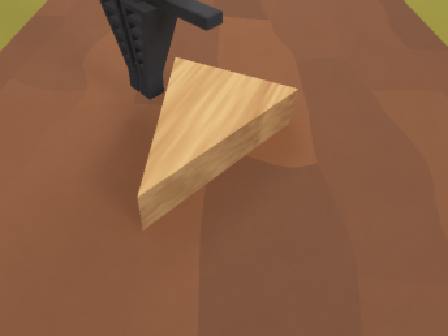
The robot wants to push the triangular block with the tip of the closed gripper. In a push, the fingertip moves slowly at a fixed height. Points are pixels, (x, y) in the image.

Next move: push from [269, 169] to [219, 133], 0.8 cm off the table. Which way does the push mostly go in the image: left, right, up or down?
left

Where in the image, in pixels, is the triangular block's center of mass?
[208, 120]

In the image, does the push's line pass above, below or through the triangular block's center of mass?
Through it

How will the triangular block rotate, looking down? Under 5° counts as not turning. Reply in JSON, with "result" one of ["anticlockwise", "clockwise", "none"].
{"result": "none"}
